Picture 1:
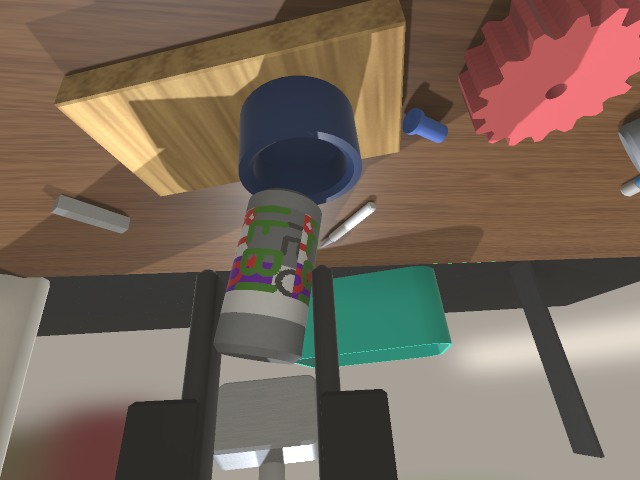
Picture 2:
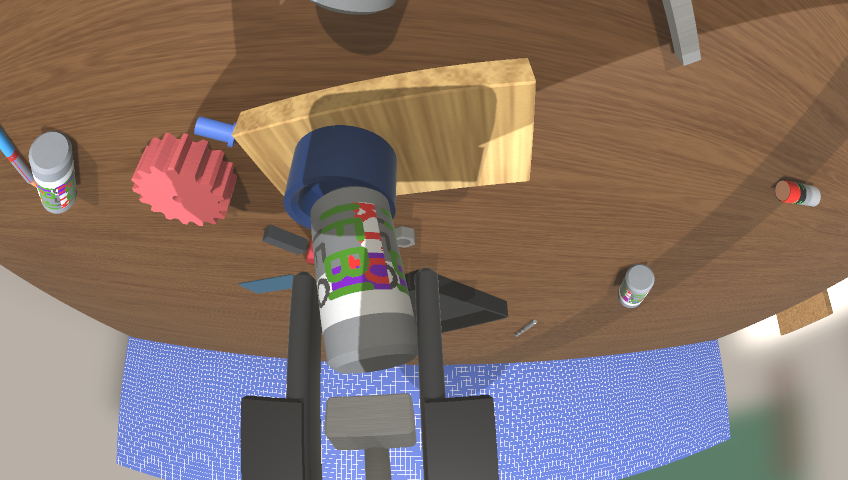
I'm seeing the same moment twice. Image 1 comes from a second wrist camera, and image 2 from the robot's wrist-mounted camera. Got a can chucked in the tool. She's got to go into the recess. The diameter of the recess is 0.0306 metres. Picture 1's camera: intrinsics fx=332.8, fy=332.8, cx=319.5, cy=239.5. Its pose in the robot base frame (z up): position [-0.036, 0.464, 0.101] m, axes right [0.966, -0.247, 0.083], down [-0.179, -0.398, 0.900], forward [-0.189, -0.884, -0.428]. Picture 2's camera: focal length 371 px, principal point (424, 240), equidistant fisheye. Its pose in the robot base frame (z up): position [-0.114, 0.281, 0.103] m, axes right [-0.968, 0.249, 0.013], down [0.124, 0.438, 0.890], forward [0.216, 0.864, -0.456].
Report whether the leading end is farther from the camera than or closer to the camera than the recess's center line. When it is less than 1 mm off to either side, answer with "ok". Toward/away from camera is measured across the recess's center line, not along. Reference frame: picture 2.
Closer

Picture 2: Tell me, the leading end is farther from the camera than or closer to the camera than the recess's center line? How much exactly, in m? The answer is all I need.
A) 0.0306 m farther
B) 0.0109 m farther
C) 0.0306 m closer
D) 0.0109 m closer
D

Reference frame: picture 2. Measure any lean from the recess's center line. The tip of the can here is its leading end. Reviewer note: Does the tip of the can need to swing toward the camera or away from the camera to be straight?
The tip needs to swing 4.1° toward the camera.

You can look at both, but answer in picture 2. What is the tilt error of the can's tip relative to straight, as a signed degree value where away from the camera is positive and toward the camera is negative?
+4.1°

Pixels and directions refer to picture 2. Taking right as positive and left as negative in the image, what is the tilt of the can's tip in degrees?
-11.5°

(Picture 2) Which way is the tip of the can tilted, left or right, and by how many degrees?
Left, 11.5 degrees
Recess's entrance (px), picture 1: (301, 175)
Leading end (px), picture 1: (286, 205)
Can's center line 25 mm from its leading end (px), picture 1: (272, 274)
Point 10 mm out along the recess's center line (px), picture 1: (303, 201)
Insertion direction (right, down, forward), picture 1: [-0.08, -0.90, 0.43]
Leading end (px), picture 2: (349, 206)
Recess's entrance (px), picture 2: (338, 209)
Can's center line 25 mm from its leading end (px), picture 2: (360, 278)
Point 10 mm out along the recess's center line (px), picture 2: (336, 235)
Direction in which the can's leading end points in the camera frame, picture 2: [-0.22, -0.86, 0.46]
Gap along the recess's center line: 0.0050 m
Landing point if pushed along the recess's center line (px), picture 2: (350, 193)
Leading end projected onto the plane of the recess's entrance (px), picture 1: (285, 193)
